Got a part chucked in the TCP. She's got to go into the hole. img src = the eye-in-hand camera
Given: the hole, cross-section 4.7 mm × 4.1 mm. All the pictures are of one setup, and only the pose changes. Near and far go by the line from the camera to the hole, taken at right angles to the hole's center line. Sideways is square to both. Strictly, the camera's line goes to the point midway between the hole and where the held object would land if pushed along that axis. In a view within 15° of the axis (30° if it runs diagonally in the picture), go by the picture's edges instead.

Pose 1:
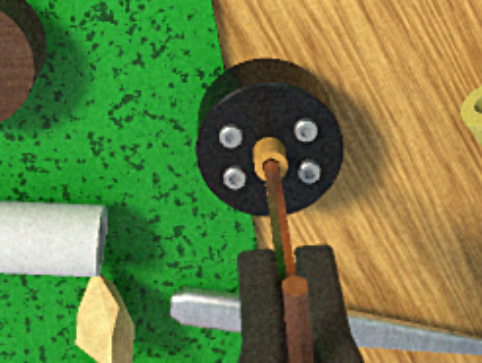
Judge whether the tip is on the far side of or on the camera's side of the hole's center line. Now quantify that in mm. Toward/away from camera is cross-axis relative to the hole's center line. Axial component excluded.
0.0 mm
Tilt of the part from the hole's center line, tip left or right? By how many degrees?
0°
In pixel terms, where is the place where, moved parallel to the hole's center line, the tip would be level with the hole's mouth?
(271, 166)

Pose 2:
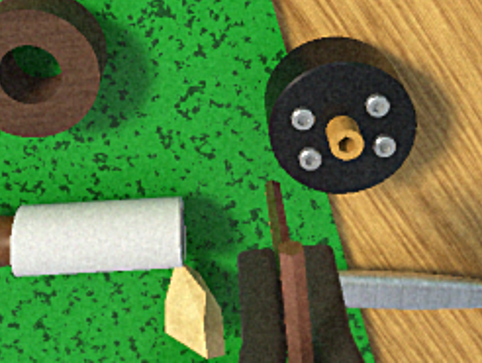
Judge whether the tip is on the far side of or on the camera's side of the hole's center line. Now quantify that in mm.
5.9 mm to the far side
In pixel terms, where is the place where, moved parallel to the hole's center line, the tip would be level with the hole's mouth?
(271, 182)

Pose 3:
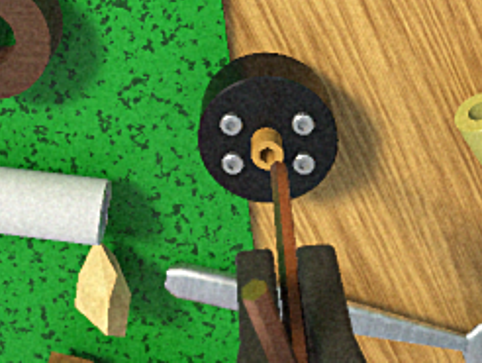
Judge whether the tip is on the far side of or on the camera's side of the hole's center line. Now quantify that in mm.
2.3 mm to the camera's side
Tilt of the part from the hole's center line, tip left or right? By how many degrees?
1° left
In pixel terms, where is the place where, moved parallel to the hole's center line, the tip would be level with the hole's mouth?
(277, 147)

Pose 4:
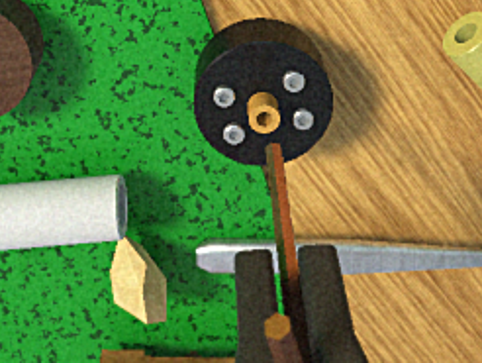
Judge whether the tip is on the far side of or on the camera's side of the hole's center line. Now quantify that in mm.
1.0 mm to the far side
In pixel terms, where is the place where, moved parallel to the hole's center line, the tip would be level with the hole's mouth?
(269, 122)

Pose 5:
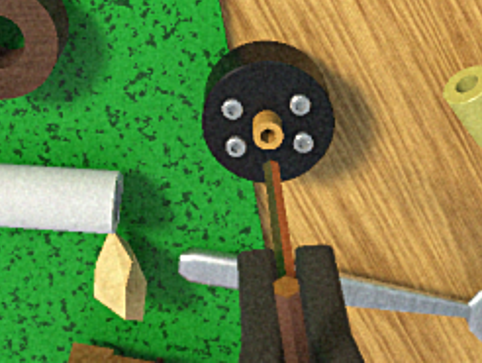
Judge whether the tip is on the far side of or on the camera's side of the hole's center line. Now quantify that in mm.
3.3 mm to the camera's side
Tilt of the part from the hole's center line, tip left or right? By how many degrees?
2° left
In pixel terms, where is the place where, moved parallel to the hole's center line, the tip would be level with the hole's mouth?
(267, 124)

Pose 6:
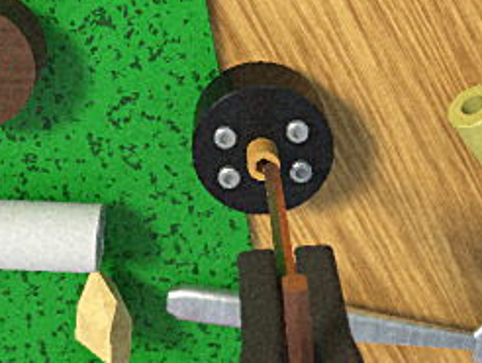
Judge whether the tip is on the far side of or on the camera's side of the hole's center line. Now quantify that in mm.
2.9 mm to the camera's side
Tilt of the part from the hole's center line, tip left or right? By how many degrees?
0°
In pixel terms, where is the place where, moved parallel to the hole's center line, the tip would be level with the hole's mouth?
(269, 155)

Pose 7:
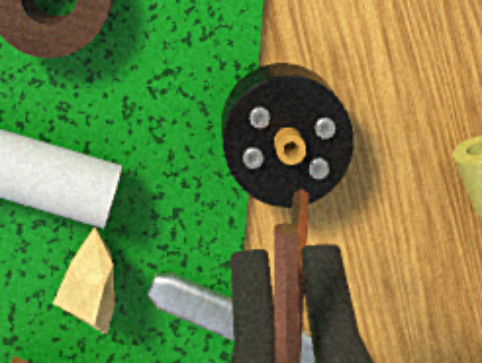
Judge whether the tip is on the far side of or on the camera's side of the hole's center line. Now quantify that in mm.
2.7 mm to the far side
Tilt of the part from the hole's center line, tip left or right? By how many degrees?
10° right
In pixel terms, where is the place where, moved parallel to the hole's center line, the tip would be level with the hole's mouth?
(288, 161)
